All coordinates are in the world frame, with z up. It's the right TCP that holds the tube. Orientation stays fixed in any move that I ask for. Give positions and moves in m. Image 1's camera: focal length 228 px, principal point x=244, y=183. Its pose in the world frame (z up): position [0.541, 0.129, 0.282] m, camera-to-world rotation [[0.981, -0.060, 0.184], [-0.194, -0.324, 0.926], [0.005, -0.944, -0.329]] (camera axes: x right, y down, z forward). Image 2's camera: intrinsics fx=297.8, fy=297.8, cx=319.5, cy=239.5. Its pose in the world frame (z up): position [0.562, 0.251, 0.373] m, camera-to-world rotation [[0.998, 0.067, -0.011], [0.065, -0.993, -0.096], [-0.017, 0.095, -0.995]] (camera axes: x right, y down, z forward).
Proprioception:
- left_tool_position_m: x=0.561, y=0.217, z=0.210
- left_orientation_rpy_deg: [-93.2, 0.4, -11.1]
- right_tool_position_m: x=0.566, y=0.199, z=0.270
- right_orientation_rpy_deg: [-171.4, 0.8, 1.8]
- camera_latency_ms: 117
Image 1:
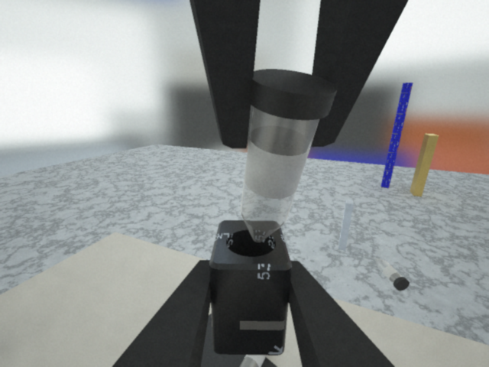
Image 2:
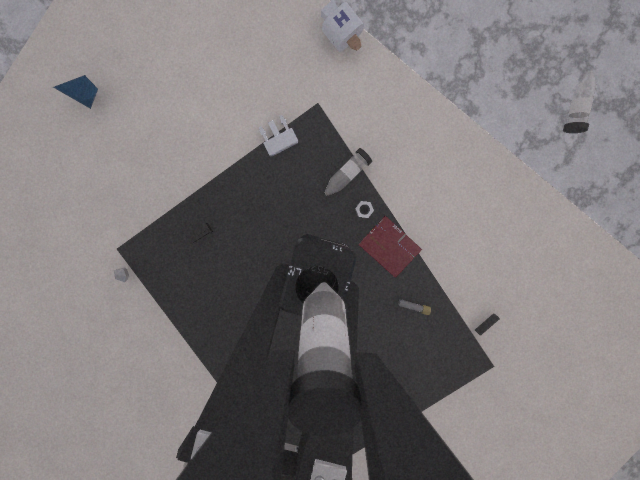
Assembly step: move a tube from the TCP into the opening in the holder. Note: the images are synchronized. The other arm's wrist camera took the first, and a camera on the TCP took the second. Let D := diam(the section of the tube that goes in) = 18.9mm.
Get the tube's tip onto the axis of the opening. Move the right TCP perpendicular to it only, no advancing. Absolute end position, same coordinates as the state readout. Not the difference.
x=0.563, y=0.198, z=0.270

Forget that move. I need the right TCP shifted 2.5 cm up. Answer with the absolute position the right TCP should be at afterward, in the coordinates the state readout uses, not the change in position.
x=0.566, y=0.199, z=0.295

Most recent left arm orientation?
[-93.2, 0.4, -11.1]
